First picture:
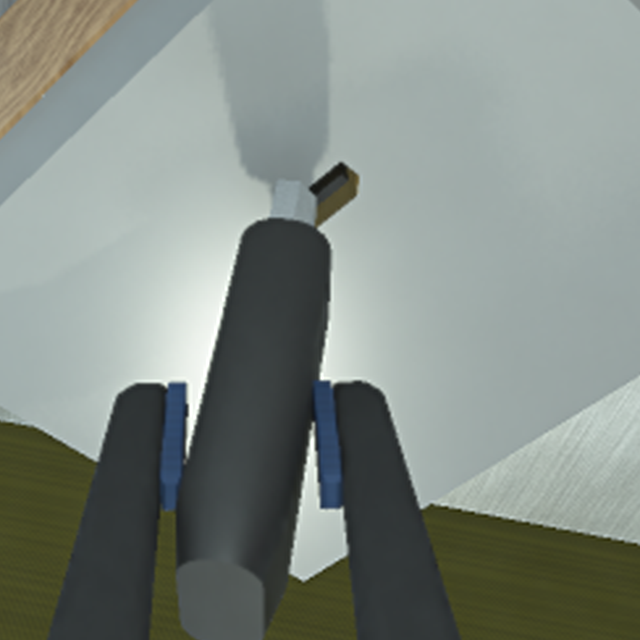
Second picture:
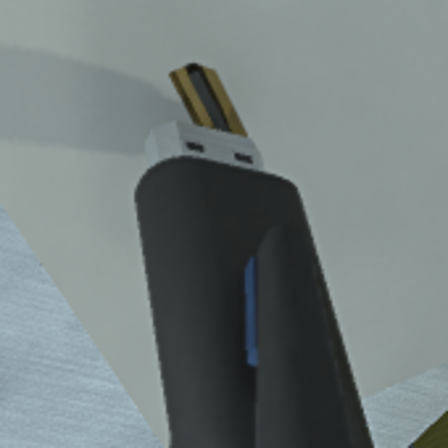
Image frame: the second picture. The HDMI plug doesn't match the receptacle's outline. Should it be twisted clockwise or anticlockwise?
clockwise
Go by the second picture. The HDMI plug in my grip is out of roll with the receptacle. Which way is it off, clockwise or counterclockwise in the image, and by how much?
Counterclockwise, by 43.9°.
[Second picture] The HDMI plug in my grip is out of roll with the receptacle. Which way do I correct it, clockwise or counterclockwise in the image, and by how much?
Clockwise, by 43.9°.
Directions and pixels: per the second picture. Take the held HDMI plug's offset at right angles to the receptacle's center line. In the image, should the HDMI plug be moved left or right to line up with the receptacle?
Right
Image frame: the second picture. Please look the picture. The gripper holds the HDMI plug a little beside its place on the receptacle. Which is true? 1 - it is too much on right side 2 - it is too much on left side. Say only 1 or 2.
2
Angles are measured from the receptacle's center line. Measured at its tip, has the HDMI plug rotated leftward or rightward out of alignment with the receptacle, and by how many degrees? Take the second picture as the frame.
Rightward, 2.9°
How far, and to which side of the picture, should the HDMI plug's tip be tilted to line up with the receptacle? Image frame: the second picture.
2.9° to the left
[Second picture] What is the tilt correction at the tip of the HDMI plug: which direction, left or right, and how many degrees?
Left, 2.9°
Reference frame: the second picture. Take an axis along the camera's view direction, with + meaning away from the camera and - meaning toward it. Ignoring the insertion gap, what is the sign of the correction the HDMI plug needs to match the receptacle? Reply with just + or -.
-
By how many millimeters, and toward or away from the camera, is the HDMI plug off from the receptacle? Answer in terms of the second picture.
1.3 mm away from the camera.
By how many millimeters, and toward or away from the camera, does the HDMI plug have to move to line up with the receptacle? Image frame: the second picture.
1.3 mm toward the camera.
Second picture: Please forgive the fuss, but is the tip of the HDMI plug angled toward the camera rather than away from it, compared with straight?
Yes
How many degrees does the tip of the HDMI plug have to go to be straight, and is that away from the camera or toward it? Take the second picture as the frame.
10.2°, away from the camera
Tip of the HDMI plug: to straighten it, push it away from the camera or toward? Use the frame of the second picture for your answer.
Away
